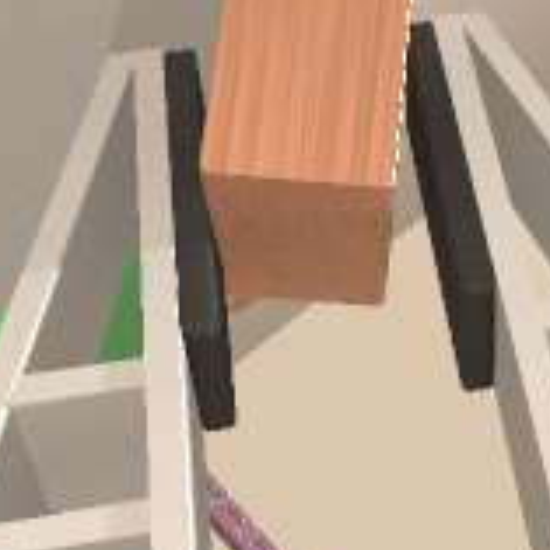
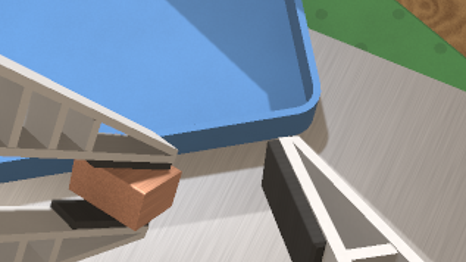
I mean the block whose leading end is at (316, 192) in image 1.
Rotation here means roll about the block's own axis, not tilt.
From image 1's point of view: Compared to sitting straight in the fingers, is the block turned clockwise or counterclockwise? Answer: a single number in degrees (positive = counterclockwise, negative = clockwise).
-13
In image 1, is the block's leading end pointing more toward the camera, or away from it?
away
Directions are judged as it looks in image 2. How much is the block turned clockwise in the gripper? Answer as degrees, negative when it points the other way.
-13
